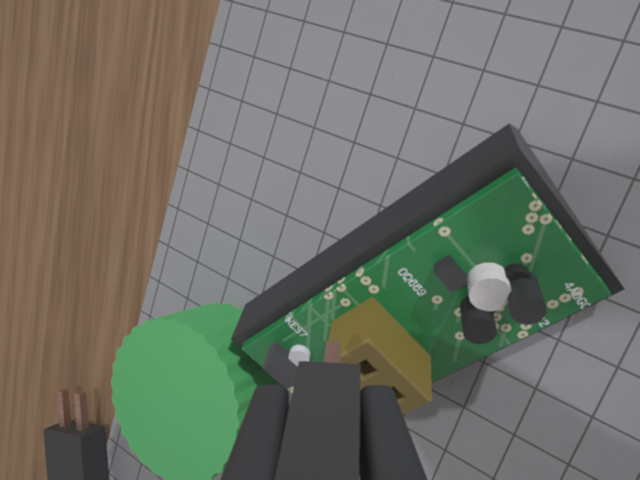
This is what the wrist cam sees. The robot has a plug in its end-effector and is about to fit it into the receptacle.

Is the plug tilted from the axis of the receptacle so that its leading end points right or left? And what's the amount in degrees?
left, 3 degrees
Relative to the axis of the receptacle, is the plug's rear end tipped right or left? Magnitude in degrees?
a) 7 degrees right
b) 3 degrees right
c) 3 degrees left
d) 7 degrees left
b
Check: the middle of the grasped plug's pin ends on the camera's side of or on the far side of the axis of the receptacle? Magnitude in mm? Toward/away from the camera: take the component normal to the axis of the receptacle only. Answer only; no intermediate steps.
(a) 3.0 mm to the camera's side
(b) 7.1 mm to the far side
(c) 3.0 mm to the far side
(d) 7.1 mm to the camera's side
d
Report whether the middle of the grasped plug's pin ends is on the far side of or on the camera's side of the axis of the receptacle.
camera's side
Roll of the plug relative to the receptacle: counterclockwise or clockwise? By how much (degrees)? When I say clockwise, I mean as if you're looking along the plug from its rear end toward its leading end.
clockwise, 41 degrees
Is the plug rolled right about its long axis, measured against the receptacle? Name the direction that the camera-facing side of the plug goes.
yes
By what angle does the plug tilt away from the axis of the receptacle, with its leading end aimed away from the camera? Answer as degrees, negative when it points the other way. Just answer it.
12
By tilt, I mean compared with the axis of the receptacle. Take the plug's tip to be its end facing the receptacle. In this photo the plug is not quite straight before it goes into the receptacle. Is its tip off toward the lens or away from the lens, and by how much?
Away from the lens, 12°
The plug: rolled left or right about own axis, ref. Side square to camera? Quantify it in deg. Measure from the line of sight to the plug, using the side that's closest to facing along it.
left, 4 degrees
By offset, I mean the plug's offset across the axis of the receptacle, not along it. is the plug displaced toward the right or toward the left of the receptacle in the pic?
toward the left
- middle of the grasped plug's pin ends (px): (333, 367)
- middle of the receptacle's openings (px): (378, 383)
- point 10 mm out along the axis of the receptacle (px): (374, 427)
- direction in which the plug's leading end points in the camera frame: [0.07, -0.35, 0.93]
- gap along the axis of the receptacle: 4.8 mm
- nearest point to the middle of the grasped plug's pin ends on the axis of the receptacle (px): (376, 403)
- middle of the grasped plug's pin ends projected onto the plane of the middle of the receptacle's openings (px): (336, 348)
